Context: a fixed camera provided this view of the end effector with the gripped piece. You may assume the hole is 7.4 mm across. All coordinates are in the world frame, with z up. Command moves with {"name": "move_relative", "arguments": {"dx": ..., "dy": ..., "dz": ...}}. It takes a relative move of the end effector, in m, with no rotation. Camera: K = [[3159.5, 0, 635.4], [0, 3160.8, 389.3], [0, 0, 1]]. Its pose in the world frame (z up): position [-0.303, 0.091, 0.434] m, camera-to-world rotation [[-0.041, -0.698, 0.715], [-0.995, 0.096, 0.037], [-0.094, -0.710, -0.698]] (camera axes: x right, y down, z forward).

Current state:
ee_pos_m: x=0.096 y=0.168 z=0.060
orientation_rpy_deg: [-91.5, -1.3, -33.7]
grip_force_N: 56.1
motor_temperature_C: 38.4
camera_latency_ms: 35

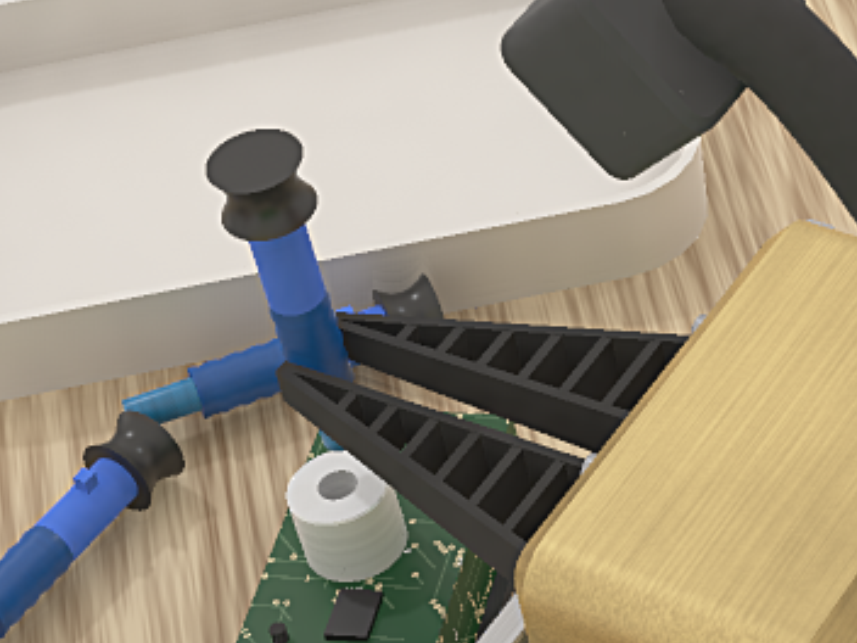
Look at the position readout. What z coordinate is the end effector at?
0.060
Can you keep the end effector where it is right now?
{"name": "move_relative", "arguments": {"dx": 0.000, "dy": 0.000, "dz": 0.000}}
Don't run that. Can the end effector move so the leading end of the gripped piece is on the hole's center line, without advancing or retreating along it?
{"name": "move_relative", "arguments": {"dx": -0.004, "dy": 0.002, "dz": 0.000}}
